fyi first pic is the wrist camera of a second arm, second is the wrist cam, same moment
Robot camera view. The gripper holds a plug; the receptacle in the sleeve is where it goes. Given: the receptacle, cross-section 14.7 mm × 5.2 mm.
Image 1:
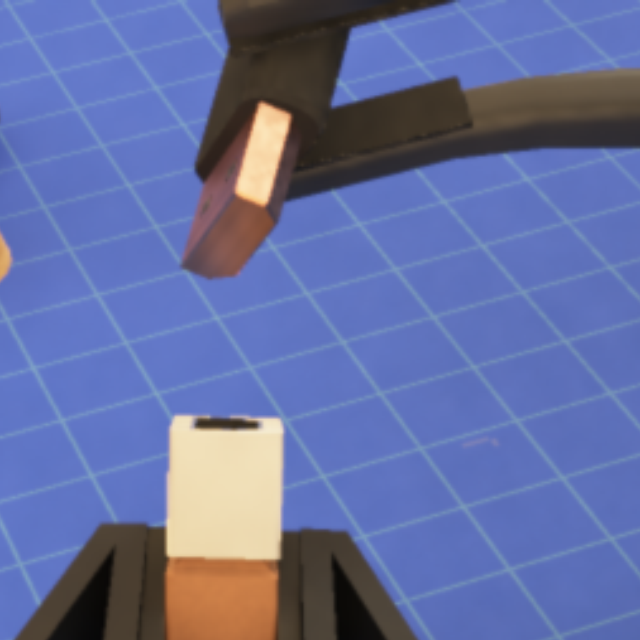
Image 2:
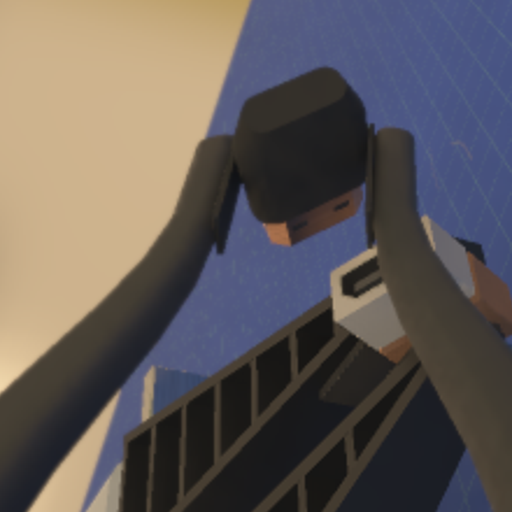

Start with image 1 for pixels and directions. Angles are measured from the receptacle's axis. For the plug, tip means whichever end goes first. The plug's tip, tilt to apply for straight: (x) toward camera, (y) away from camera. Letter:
y
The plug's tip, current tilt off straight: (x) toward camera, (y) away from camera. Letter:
x
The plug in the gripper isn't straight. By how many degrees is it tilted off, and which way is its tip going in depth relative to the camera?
32°, tip toward the camera
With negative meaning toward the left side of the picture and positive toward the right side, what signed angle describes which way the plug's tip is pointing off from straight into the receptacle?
-12°
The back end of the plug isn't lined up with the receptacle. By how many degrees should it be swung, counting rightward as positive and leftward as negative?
-12°
